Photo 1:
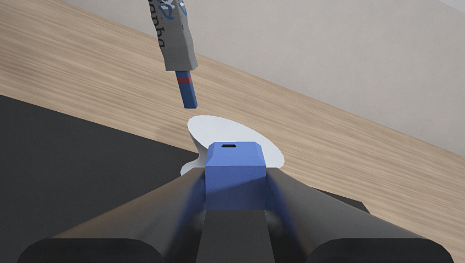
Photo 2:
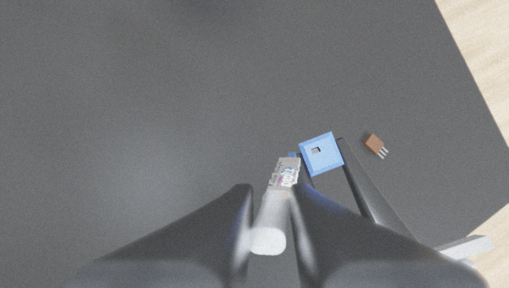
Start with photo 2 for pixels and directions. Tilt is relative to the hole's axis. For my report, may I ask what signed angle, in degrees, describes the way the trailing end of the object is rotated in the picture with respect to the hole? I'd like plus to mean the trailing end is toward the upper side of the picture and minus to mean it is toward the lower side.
-16.1°
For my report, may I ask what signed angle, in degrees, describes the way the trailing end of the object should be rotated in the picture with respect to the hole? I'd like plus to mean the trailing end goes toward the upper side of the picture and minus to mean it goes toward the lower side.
+16.1°
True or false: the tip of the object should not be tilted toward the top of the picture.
True
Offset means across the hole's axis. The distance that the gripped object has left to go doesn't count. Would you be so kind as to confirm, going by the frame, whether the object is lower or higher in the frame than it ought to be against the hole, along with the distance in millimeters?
Lower, 2.2 mm
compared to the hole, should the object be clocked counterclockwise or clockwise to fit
counterclockwise
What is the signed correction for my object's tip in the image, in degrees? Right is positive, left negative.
-3.5°
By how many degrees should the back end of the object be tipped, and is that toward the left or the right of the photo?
3.5°, toward the right.
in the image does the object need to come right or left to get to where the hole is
right
